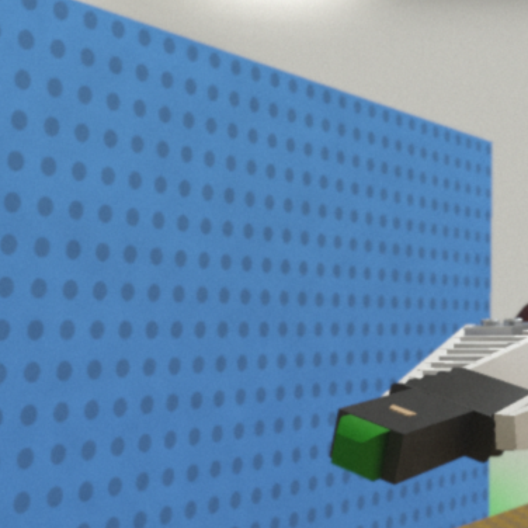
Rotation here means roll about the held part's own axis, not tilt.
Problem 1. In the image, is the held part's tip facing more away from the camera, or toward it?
toward
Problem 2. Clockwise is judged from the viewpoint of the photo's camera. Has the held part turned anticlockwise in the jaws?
no
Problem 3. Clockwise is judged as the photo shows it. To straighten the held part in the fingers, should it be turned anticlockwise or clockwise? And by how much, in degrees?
anticlockwise, 17°
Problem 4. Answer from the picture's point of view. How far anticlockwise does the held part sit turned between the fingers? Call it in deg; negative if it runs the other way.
-17
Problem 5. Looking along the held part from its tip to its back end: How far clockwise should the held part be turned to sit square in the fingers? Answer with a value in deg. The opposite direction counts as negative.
-17
